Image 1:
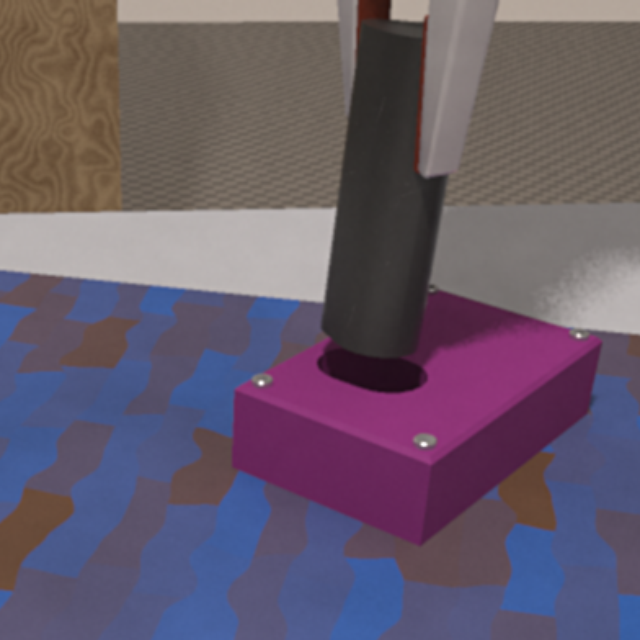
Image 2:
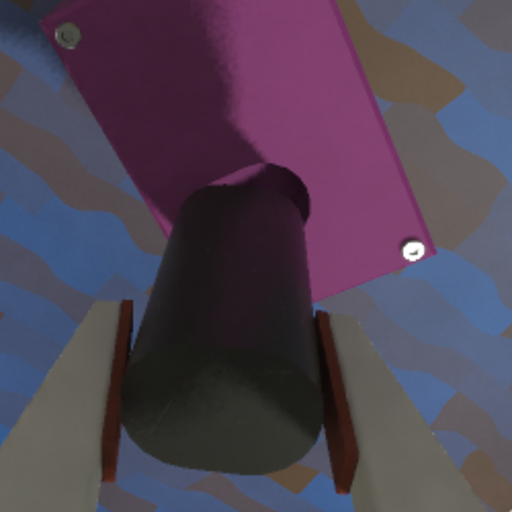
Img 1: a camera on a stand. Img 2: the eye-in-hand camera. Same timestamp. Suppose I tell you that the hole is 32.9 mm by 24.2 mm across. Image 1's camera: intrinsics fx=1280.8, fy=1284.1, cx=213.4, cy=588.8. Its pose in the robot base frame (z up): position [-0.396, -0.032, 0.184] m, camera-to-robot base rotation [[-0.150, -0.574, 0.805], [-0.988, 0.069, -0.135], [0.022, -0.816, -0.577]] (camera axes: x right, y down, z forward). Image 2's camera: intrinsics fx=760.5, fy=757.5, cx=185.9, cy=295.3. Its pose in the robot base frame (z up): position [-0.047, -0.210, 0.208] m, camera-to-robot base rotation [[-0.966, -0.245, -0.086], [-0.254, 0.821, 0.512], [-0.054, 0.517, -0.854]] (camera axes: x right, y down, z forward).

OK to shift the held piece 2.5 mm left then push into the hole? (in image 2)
Not yet. That move goes the wrong way. Tilt the held piece's tail end 2.3 degrees right and 5.3 degrees farther from the camera, pivoting on its tip. Twist it 31.1 degrees counterclockwise, as seen from its tail end. Shift the held piece 2.5 mm right. Then slide it straight in.

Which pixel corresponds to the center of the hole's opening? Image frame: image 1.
(371, 369)

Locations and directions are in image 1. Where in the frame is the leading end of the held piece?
(368, 336)

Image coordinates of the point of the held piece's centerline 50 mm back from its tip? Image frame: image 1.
(397, 152)

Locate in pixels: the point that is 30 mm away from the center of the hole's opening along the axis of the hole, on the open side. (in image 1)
(382, 267)

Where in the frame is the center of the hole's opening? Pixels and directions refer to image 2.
(248, 213)

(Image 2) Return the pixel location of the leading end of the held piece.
(239, 231)

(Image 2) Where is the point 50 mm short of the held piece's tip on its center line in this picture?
(229, 323)

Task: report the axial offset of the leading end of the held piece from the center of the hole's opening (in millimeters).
9.1 mm

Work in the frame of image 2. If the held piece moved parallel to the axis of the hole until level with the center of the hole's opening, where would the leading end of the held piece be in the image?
(238, 215)

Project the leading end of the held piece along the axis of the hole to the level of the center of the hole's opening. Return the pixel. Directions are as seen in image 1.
(365, 366)

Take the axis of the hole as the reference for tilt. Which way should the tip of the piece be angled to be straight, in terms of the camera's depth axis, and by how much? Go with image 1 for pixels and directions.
Away from the camera, 5.0°
